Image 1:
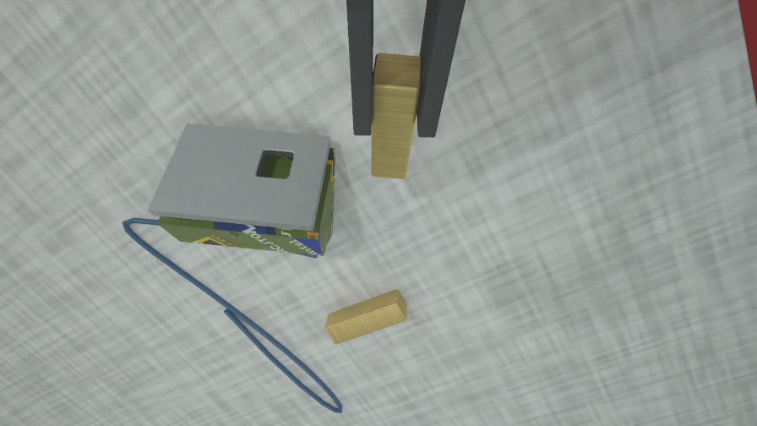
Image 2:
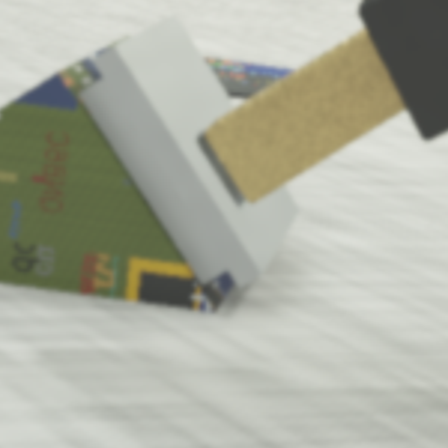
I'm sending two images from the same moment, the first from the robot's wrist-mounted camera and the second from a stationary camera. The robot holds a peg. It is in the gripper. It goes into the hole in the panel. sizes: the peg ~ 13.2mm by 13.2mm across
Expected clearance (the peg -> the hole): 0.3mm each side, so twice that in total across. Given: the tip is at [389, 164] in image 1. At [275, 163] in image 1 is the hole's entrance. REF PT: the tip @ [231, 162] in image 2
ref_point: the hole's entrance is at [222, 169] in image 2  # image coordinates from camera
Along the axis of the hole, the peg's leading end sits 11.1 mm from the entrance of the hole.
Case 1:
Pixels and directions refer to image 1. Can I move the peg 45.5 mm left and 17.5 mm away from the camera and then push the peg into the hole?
Yes. It's already straight, so go ahead.
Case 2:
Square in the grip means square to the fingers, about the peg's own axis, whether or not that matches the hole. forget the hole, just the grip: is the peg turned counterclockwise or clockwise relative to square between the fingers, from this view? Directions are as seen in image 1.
clockwise
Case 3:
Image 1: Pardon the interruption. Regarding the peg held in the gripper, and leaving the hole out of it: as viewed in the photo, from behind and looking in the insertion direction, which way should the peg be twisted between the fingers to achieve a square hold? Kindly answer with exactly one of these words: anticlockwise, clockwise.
anticlockwise
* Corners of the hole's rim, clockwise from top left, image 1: [263, 148], [294, 151], [287, 178], [254, 175]
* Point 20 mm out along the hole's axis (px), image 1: [261, 132]
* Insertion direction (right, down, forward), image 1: [-0.02, 0.45, 0.89]
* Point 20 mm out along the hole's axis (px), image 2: [320, 108]
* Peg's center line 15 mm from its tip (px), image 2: [315, 111]
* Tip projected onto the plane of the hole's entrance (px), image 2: [170, 200]
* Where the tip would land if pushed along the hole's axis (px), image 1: [388, 179]
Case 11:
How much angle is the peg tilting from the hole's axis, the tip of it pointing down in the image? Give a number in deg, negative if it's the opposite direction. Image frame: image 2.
0
